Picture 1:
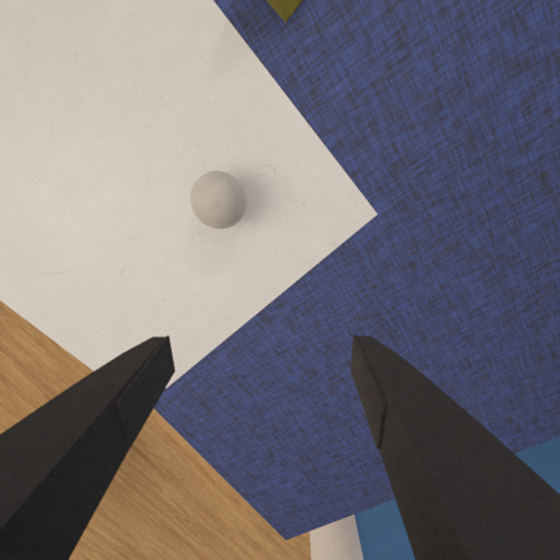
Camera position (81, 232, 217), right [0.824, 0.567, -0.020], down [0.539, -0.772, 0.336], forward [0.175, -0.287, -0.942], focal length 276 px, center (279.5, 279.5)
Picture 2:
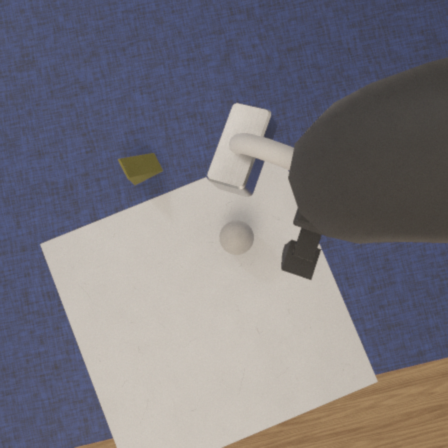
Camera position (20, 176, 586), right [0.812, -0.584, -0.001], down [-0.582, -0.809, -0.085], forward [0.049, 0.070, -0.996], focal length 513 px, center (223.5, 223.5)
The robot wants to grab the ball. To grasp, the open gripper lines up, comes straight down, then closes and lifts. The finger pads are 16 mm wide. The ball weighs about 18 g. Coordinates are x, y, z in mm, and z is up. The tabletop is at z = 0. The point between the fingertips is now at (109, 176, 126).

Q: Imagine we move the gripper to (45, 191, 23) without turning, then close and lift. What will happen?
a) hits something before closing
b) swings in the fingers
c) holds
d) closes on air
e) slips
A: c
